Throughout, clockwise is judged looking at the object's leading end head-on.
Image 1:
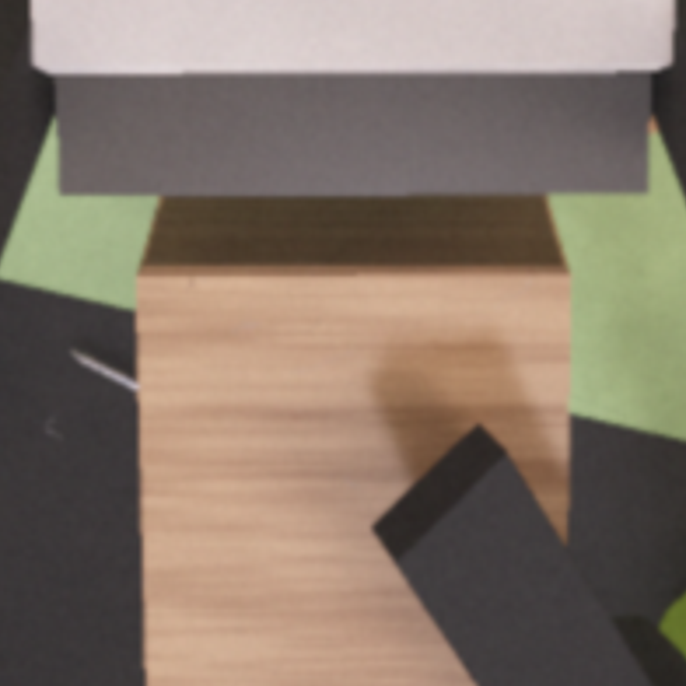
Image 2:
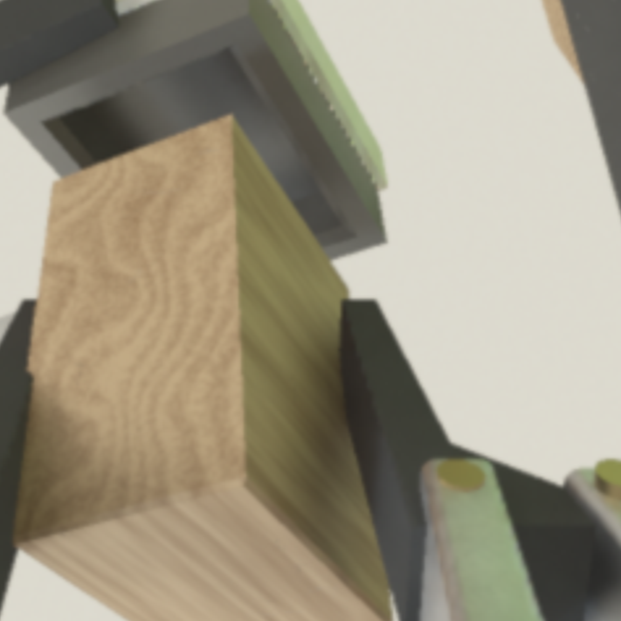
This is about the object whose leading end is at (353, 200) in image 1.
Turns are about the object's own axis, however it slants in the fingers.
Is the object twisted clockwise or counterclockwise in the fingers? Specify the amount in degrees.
clockwise, 27°

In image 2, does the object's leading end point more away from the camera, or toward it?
away
